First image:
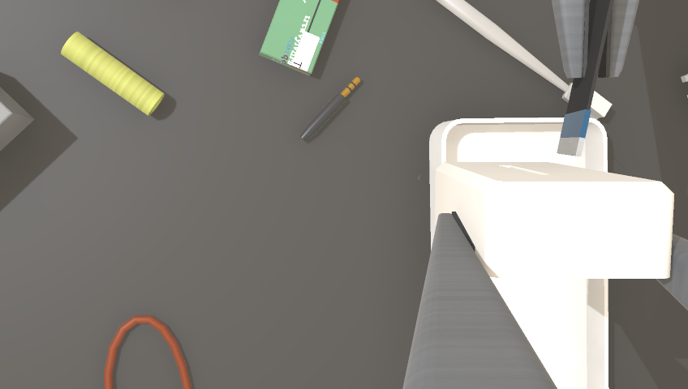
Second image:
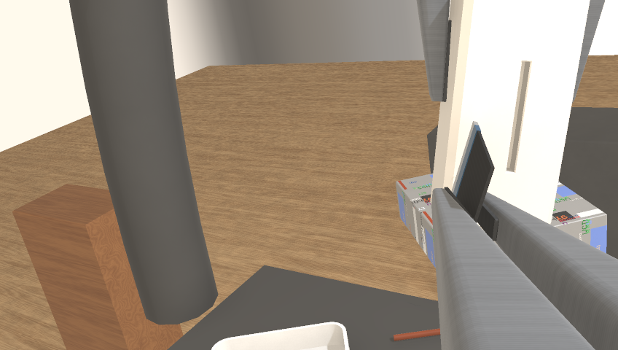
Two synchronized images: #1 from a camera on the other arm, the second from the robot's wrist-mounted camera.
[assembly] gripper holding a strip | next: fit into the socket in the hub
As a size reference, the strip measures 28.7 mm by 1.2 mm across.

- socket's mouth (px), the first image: (522, 169)
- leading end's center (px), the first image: (567, 154)
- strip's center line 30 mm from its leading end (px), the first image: (595, 26)
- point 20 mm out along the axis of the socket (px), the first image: (525, 74)
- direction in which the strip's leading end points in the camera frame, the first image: [-0.18, 0.98, 0.11]
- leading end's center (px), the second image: (459, 172)
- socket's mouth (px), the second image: (518, 118)
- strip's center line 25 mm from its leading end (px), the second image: (466, 205)
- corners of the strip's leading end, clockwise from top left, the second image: (473, 121), (477, 122), (446, 221), (442, 220)
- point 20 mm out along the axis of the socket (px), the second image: (546, 139)
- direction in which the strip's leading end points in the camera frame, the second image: [0.17, -0.31, 0.94]
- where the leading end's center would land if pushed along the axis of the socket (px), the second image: (457, 169)
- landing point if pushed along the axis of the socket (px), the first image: (567, 165)
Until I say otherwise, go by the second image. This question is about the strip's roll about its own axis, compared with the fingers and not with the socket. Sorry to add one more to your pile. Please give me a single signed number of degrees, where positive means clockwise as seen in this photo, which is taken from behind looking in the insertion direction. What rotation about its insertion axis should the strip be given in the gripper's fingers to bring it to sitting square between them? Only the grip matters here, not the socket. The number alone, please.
-10
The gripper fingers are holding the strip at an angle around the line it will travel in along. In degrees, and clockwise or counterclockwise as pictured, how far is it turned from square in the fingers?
10 degrees, clockwise
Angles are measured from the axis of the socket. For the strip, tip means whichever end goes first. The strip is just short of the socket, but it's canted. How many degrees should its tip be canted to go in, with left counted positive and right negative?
+10°
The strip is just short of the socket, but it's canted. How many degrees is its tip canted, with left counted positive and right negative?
-10°
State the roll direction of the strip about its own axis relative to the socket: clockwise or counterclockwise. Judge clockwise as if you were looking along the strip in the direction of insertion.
clockwise
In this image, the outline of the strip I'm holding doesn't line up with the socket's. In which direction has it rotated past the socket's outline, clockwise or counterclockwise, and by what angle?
Clockwise, 10°.
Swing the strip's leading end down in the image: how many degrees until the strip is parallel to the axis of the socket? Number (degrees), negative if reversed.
-1
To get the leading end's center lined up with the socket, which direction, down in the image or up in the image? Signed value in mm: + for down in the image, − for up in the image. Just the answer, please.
-14.1
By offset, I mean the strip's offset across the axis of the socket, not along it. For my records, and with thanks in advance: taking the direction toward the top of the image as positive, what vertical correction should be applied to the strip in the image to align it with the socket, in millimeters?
+14.1 mm
